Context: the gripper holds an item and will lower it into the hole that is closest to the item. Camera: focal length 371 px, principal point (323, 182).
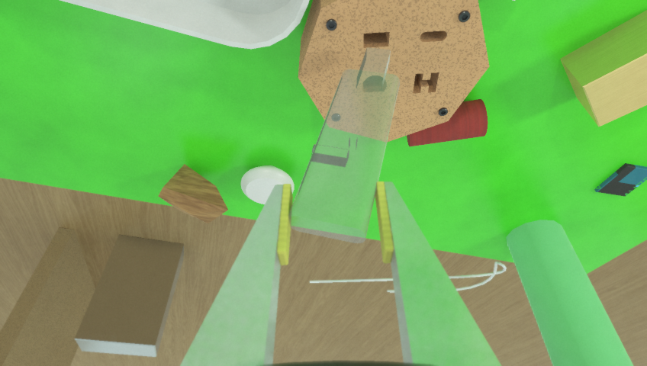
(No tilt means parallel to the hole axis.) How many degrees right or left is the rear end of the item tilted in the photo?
16° left.

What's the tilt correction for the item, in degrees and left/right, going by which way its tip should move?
16° left

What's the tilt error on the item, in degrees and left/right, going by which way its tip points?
16° right
